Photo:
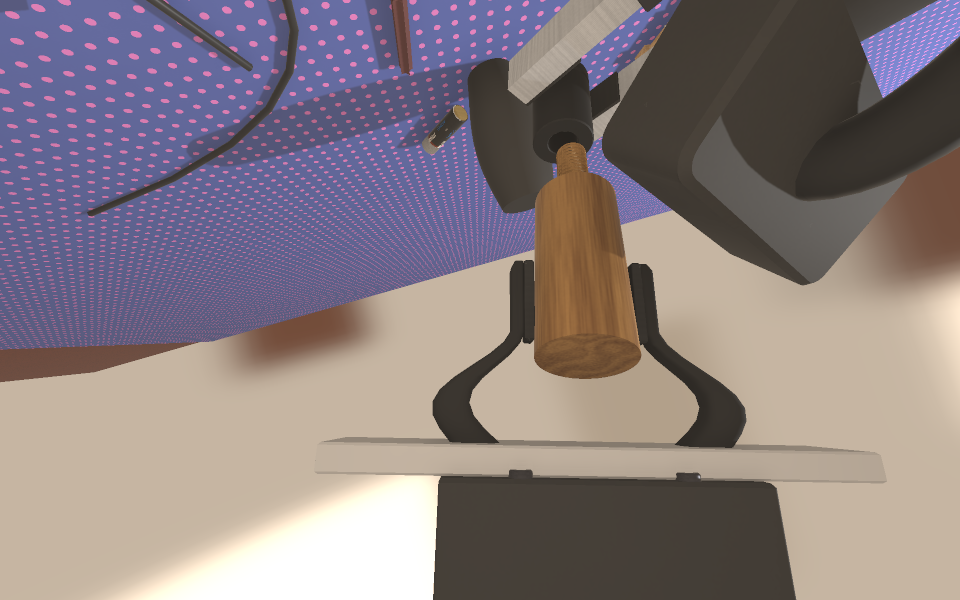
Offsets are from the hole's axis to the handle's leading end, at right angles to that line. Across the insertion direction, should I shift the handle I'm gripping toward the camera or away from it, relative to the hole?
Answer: I should shift it away from the camera.

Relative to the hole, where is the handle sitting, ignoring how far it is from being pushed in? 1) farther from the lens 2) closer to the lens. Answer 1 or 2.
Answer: 2

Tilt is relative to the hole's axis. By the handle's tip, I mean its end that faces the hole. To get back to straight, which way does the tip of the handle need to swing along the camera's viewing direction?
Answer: Toward the camera

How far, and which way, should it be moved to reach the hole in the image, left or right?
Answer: 2.5 mm left

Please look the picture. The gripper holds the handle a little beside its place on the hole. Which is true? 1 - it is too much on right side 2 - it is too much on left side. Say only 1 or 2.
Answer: 1

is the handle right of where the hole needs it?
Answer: yes
